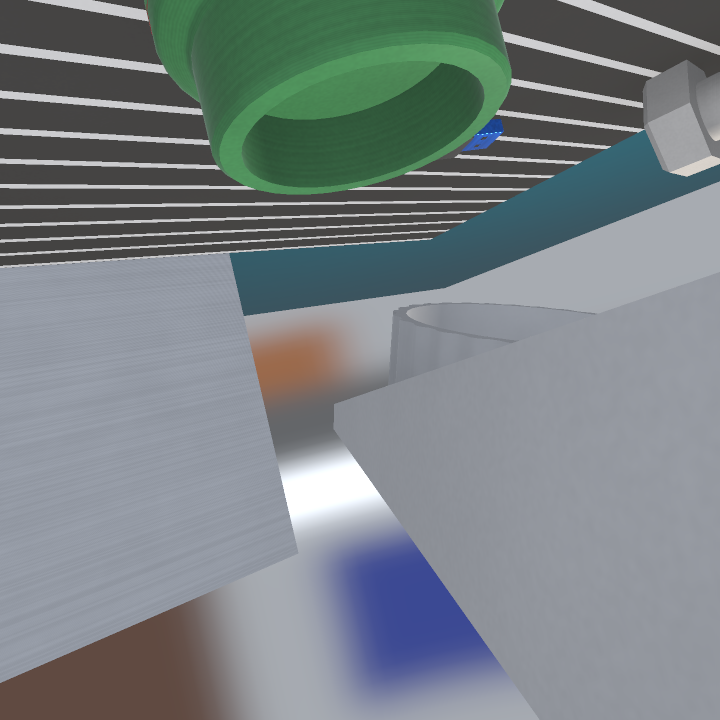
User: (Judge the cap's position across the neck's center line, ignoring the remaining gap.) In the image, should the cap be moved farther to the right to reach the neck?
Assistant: No

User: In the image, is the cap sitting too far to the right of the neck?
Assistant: Yes

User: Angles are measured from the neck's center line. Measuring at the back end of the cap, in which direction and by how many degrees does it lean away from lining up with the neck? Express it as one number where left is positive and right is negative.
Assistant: +19°

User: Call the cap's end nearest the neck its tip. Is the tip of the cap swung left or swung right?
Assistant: It's swung right.

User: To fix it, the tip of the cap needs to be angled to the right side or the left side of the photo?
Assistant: It needs to be angled to the left side.

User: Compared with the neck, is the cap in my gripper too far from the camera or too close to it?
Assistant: It's too far from the camera.

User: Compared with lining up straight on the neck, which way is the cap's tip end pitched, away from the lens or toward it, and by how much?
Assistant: Toward the lens, 11°

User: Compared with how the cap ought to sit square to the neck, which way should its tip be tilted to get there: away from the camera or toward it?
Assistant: Away from the camera
